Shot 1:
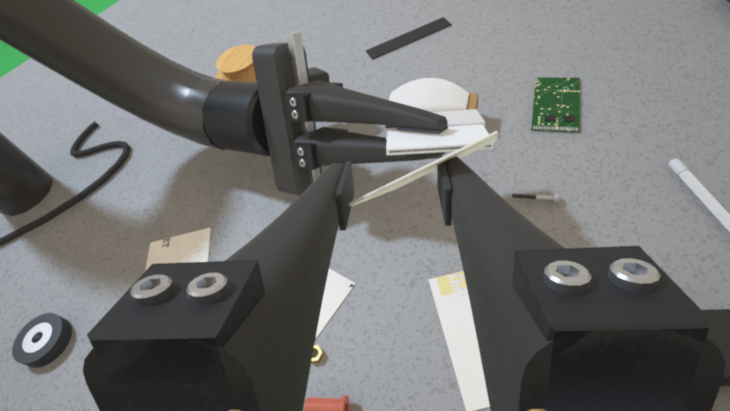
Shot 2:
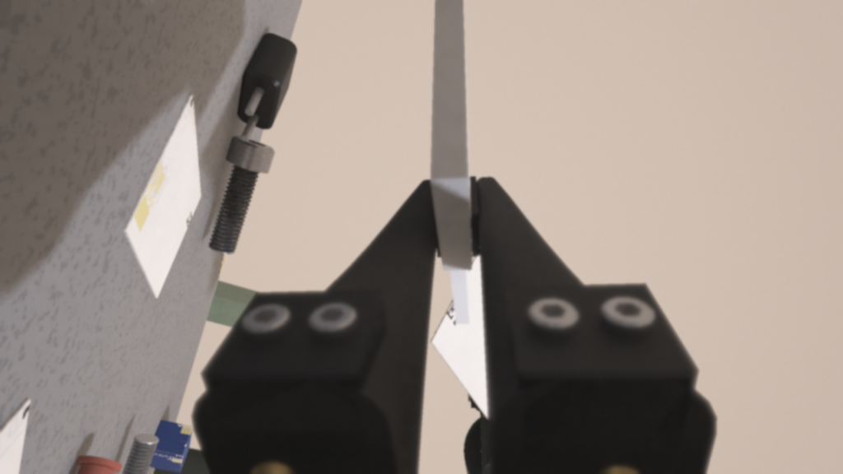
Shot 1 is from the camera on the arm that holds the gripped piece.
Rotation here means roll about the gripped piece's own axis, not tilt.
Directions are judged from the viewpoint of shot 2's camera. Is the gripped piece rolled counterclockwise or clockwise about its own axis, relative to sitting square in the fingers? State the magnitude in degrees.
23 deg clockwise

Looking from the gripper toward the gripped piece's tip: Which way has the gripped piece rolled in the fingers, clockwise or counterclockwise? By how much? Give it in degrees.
23 deg counterclockwise

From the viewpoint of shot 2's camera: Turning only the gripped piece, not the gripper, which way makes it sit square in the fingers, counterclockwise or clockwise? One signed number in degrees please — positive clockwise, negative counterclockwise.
-23

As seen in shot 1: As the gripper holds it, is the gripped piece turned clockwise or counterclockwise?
Counterclockwise
